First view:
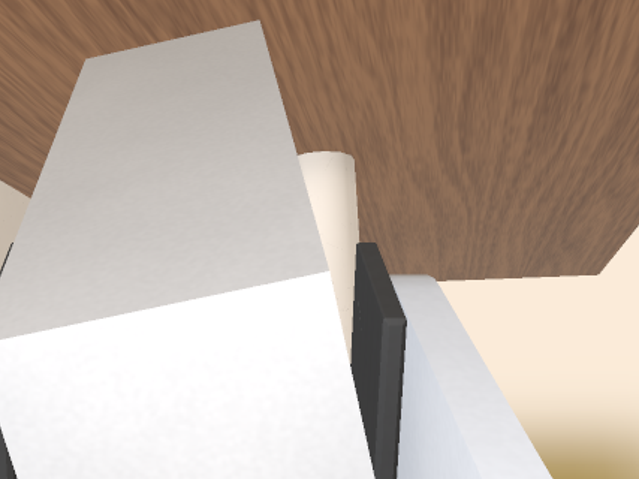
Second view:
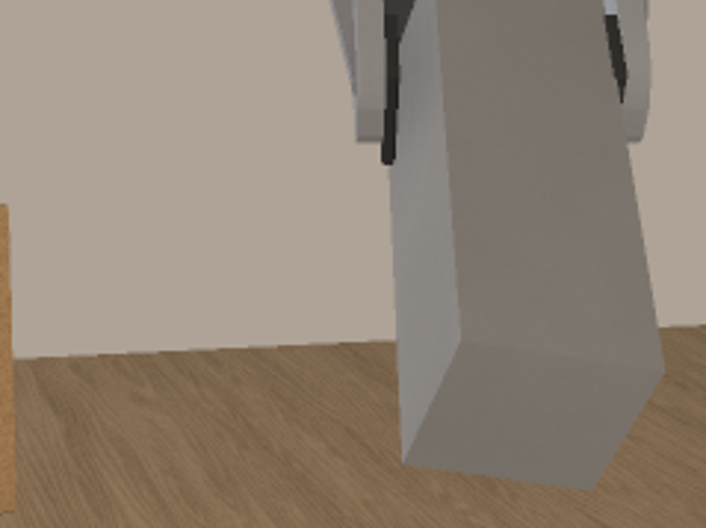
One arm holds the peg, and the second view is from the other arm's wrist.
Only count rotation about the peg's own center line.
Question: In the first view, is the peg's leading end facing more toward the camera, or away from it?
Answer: Away

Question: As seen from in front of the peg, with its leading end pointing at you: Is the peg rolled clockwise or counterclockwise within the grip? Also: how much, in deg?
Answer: 13 deg clockwise
